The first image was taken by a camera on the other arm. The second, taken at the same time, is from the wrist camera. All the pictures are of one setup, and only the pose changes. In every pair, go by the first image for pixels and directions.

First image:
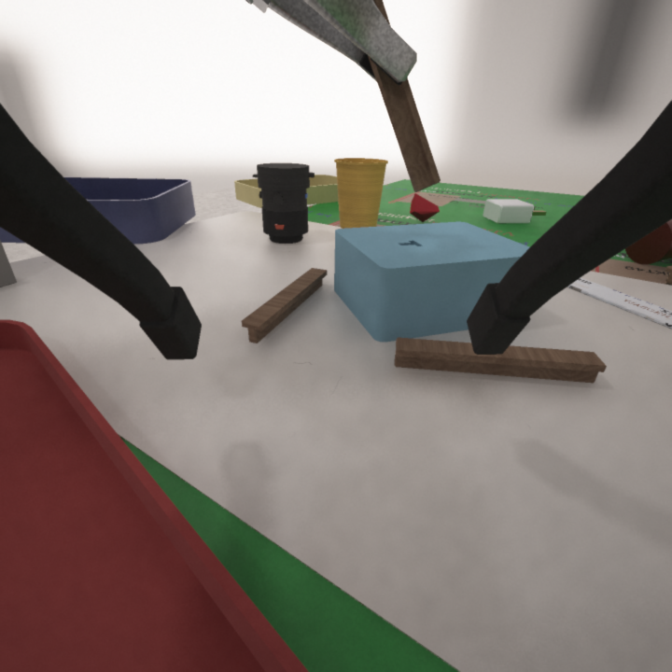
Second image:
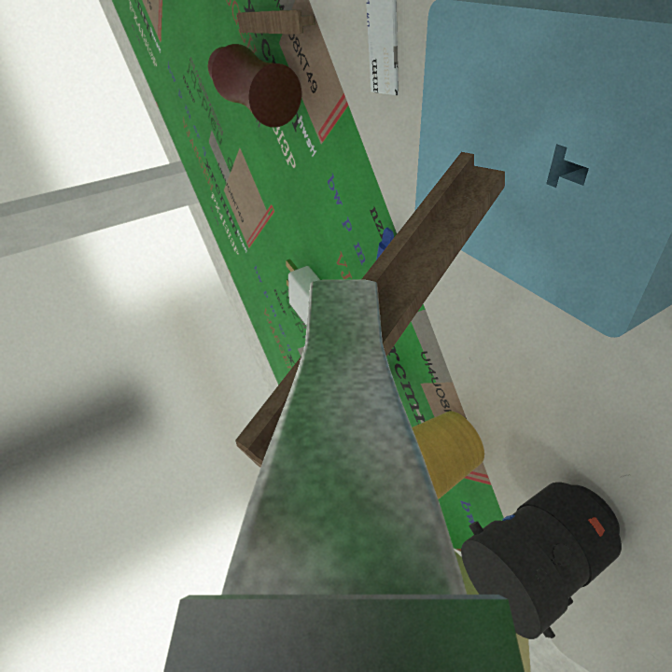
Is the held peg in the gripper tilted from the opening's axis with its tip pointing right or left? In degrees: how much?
26 degrees right
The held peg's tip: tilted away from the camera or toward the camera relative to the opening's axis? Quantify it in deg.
6 degrees toward
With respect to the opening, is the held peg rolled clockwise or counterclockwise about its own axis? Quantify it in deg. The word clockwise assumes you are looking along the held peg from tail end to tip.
1 degree clockwise
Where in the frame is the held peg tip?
(426, 188)
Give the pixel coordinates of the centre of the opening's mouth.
(409, 243)
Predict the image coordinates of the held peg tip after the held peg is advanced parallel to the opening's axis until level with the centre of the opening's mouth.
(419, 246)

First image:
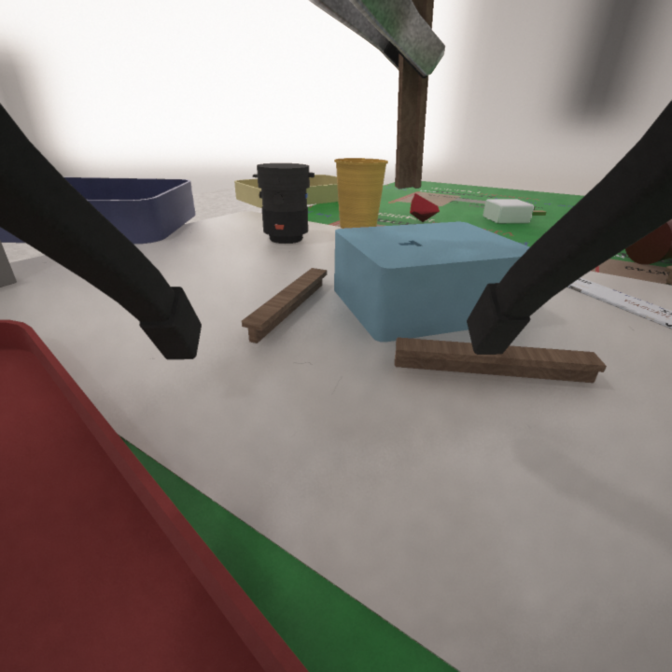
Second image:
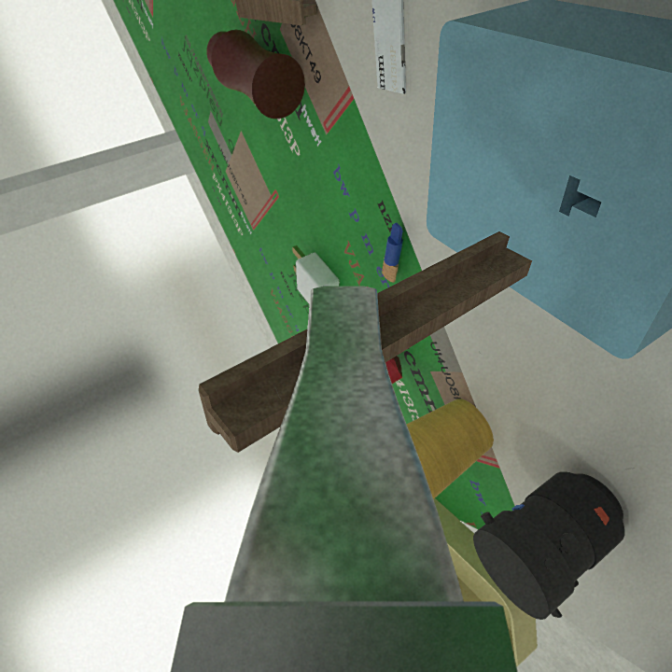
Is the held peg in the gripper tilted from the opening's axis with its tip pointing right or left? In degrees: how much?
3 degrees right
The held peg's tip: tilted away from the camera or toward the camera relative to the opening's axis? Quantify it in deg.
8 degrees away
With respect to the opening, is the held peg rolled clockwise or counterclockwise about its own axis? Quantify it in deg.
1 degree clockwise
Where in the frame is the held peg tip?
(406, 187)
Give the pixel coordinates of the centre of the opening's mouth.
(409, 243)
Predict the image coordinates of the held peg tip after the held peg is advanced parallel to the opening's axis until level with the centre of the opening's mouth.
(400, 241)

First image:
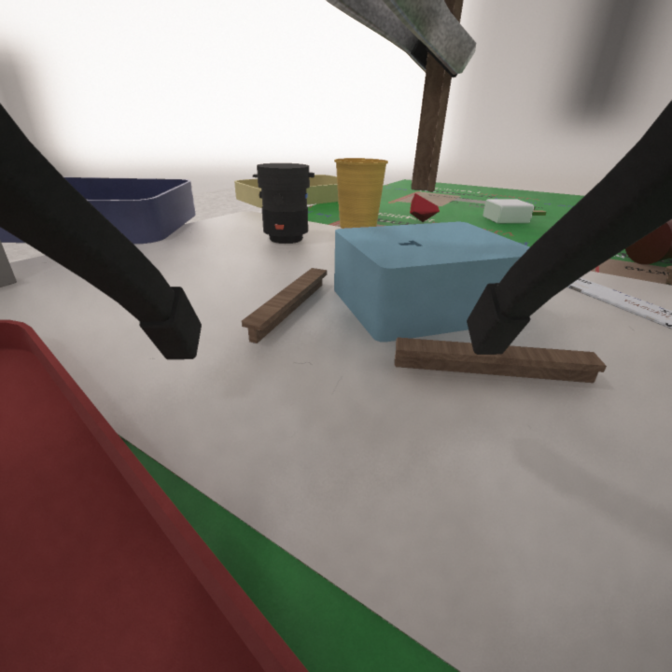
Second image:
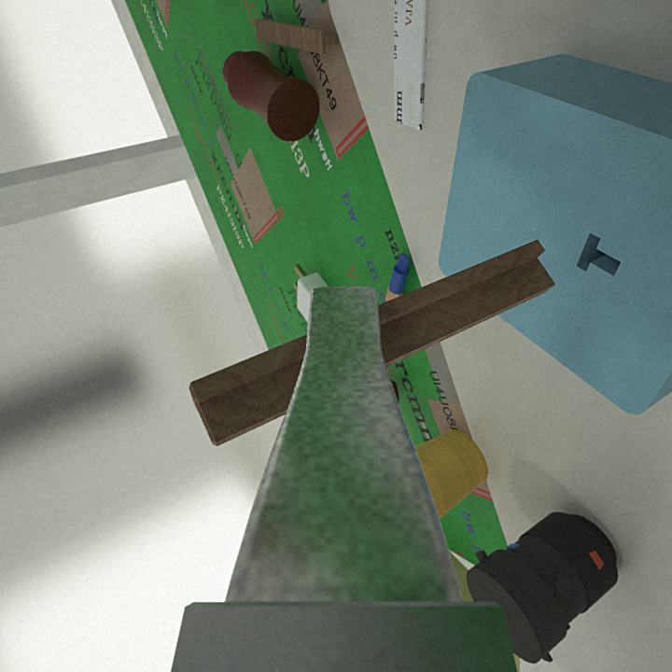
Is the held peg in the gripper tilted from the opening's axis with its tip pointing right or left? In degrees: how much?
1 degree left
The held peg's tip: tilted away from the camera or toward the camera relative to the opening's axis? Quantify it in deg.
2 degrees toward
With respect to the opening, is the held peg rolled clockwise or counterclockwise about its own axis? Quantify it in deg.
26 degrees clockwise
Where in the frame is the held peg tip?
(422, 190)
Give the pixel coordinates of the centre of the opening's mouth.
(409, 243)
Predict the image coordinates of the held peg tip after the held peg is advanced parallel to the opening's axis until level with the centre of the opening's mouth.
(415, 248)

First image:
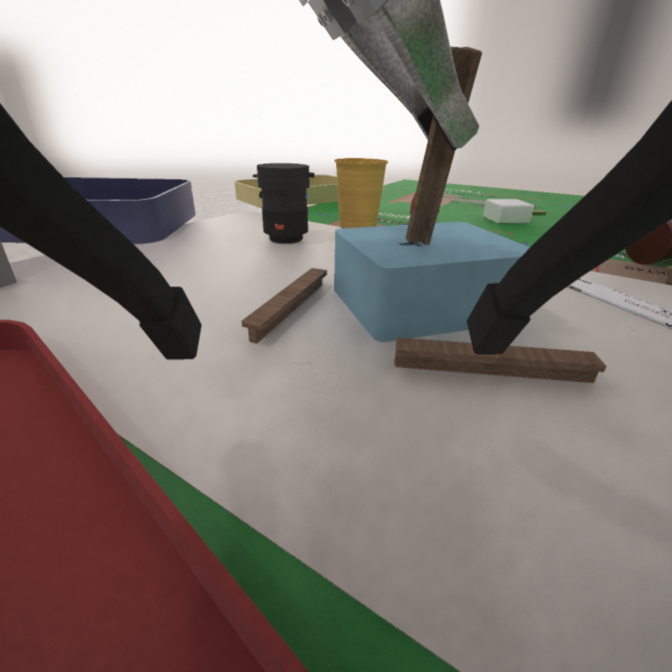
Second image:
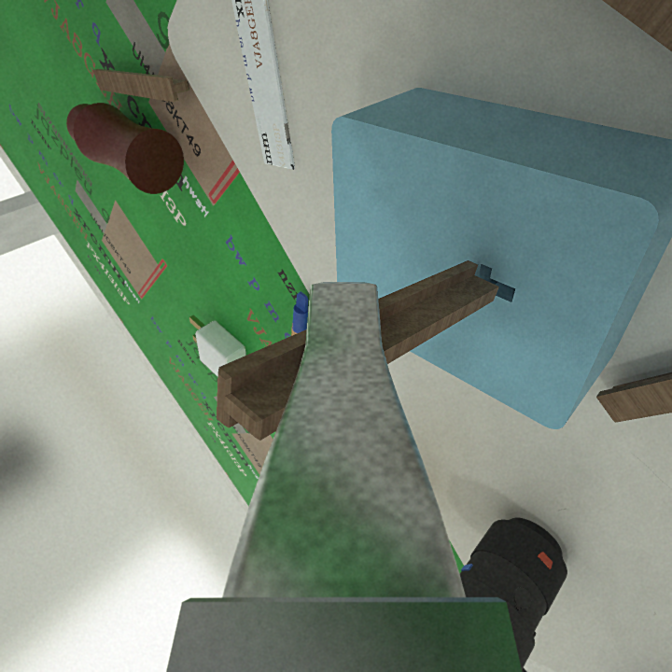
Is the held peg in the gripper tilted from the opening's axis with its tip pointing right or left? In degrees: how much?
6 degrees left
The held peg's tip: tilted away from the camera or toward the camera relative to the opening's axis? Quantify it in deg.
12 degrees away
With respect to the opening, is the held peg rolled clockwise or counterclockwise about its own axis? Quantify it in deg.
2 degrees clockwise
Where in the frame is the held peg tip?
(415, 240)
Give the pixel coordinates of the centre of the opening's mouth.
(409, 243)
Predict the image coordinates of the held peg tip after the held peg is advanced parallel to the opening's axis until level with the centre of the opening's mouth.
(415, 243)
